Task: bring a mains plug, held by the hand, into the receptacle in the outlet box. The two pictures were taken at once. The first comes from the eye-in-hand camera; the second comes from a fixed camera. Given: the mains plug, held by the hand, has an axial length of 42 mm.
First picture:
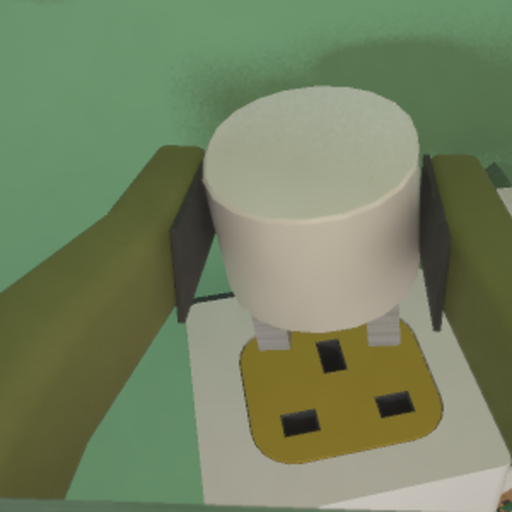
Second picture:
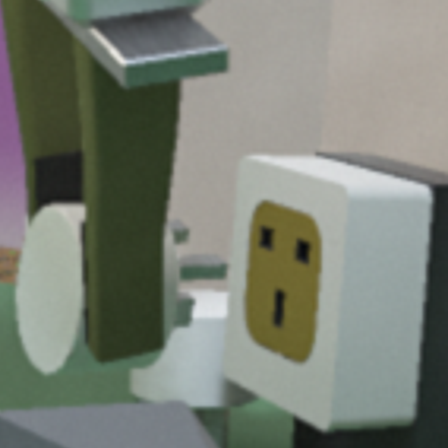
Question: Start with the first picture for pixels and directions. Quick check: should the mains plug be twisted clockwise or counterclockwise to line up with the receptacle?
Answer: counterclockwise

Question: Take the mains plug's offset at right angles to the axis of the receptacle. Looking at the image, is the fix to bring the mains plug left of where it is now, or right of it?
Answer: The fix is to bring it right.

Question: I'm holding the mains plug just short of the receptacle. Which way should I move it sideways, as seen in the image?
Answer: Right.

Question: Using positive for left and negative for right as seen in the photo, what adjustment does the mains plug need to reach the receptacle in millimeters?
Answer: -1.8 mm

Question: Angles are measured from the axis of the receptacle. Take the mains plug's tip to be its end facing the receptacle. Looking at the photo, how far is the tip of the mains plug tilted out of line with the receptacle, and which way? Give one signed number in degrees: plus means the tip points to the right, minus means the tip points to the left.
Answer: 5°
